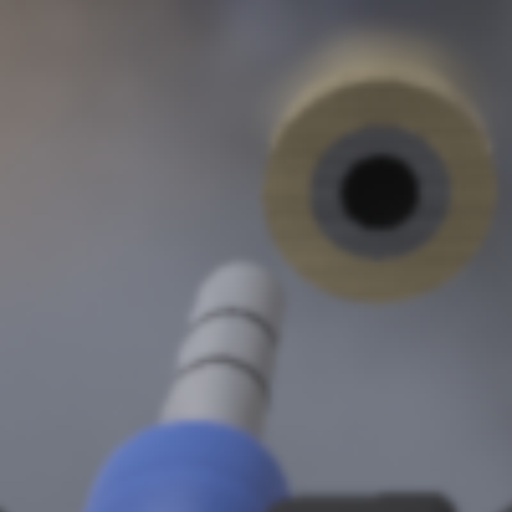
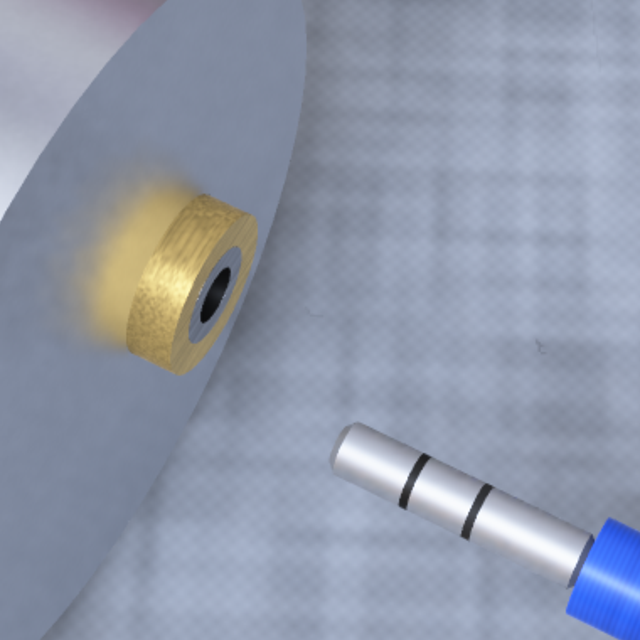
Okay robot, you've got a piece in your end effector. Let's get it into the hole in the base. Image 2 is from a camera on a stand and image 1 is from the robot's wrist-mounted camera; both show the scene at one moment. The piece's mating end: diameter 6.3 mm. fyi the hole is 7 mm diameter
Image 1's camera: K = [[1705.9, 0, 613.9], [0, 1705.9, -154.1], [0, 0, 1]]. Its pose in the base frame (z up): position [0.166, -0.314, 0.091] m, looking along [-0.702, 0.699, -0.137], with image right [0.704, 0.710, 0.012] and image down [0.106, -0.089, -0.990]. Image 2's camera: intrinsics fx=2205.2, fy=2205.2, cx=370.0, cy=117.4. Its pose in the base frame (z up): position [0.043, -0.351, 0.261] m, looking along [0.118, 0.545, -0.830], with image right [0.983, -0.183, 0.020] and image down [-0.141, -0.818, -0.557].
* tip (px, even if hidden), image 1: (242, 300)
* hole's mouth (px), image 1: (380, 192)
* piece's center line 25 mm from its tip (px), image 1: (202, 469)
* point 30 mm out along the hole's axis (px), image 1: (372, 339)
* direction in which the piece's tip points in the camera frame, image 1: [-0.12, -0.14, 0.98]
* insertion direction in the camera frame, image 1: [-0.12, -0.14, 0.98]
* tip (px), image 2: (338, 444)
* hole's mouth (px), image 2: (215, 294)
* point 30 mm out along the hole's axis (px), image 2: (451, 406)
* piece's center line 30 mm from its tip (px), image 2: (588, 565)
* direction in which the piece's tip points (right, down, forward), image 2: [-0.89, -0.39, 0.24]
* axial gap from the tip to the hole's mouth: 21 mm
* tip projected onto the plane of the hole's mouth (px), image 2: (172, 363)
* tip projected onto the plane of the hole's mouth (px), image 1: (266, 201)

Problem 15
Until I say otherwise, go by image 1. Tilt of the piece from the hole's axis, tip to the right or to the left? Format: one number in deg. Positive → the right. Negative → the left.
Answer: 0

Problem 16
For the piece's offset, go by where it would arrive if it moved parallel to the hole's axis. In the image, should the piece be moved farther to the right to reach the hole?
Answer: Yes

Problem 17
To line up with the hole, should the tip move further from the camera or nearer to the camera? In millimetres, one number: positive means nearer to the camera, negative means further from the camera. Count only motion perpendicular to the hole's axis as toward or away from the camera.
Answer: 2

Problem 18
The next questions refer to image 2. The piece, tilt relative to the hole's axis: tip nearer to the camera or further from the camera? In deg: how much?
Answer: 0°
